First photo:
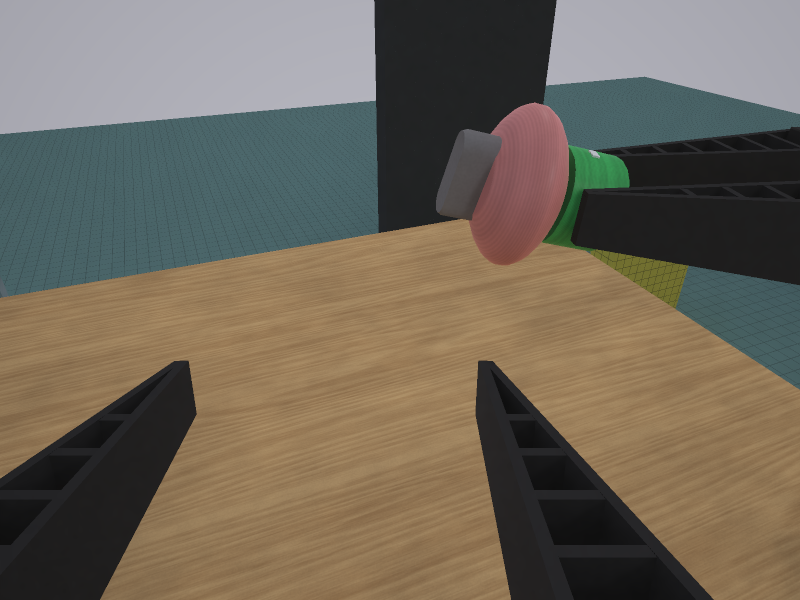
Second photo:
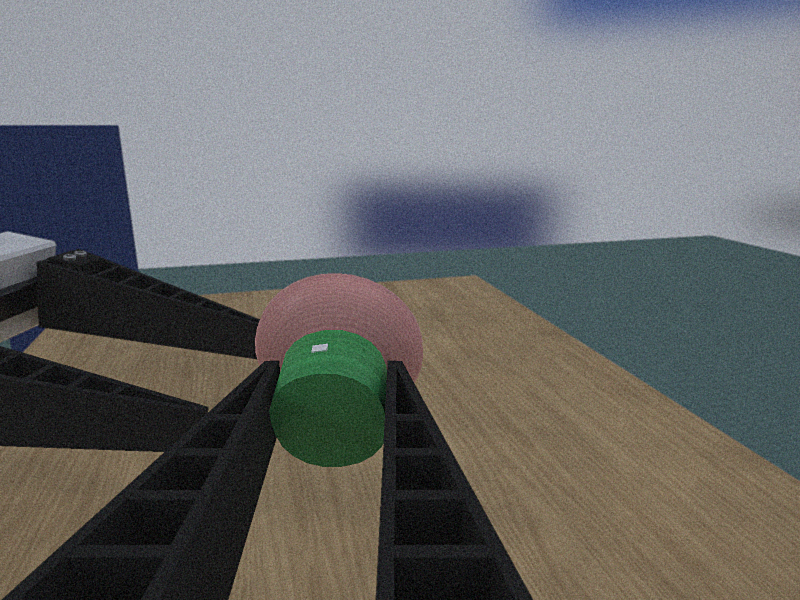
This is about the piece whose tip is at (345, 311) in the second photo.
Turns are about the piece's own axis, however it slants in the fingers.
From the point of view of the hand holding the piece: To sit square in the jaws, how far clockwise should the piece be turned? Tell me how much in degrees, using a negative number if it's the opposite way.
+9

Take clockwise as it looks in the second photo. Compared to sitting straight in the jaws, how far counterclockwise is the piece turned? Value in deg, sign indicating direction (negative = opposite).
+9

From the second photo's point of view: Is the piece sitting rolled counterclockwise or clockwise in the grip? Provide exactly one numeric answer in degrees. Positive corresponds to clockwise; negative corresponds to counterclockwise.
-9

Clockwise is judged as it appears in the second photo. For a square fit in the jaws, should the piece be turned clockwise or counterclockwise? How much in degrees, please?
9 deg clockwise
